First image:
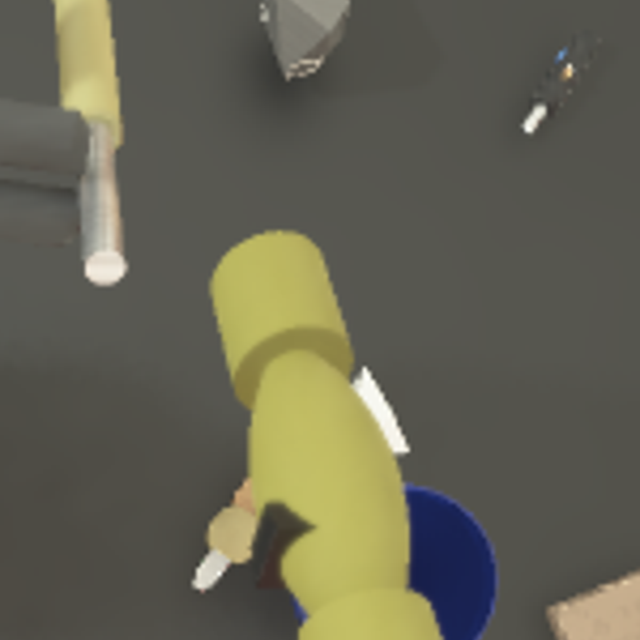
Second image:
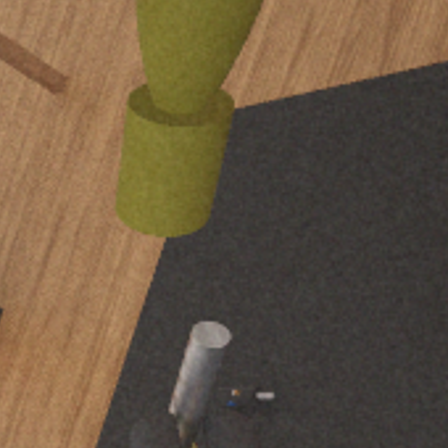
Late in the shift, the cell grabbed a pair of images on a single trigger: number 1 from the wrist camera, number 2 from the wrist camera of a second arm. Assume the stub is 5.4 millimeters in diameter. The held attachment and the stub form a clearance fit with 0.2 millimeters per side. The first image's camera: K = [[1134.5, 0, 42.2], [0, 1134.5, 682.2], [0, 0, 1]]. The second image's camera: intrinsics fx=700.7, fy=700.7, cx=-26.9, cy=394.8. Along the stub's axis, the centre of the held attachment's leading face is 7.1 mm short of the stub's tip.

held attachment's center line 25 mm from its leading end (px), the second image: [191, 40]
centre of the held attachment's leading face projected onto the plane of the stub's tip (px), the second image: [154, 248]
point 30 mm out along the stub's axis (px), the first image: [120, 437]
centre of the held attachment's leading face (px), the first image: [266, 278]
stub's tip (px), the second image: [211, 334]
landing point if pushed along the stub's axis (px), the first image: [259, 241]
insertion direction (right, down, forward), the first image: [-0.03, -0.86, 0.51]
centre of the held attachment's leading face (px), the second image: [161, 211]
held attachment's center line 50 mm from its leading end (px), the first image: [355, 597]
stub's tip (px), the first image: [105, 267]
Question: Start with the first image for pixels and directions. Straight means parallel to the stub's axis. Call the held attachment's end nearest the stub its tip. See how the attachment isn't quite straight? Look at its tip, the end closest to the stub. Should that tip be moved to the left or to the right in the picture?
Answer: Right
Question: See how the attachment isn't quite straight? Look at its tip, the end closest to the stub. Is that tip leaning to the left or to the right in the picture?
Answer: Left
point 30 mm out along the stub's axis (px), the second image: [272, 142]
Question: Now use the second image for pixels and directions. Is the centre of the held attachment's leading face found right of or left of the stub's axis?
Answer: left
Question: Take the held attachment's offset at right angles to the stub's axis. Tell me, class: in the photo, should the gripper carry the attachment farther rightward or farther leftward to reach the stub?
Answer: It should carry it farther rightward.
